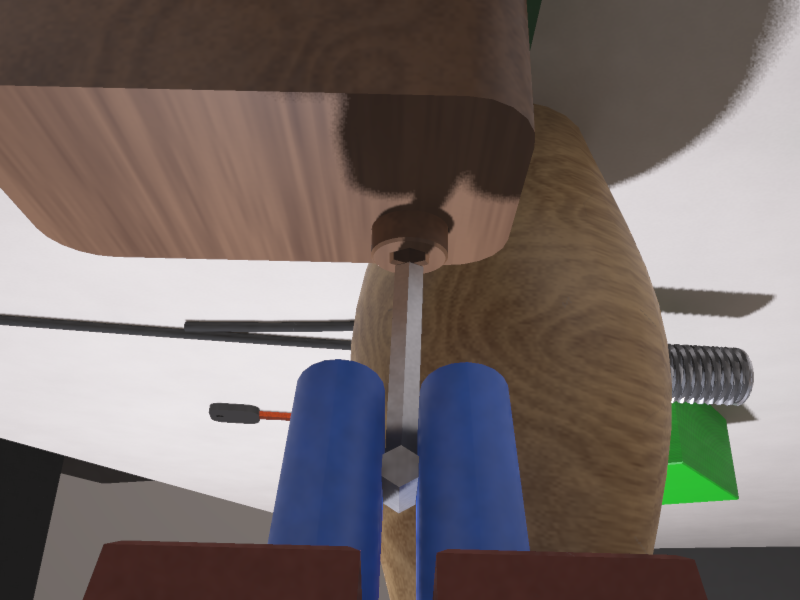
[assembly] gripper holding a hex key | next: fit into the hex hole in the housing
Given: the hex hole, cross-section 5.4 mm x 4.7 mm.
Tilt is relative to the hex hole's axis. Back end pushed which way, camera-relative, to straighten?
Away from the camera.

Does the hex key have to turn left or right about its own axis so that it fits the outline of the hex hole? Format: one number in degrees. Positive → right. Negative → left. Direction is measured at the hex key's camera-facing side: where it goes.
0

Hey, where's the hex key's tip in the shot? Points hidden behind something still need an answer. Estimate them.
[409, 268]

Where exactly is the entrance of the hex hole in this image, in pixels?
[409, 258]

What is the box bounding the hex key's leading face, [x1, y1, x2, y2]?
[395, 260, 423, 276]

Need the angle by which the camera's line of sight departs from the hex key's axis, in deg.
59°

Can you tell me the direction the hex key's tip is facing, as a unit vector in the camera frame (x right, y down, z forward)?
[0.04, -0.88, 0.47]

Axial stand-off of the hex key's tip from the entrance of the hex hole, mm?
2.0 mm

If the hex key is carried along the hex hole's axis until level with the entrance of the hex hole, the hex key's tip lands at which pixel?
[409, 256]

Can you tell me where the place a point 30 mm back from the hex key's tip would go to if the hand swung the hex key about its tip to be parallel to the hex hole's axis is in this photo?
[404, 481]
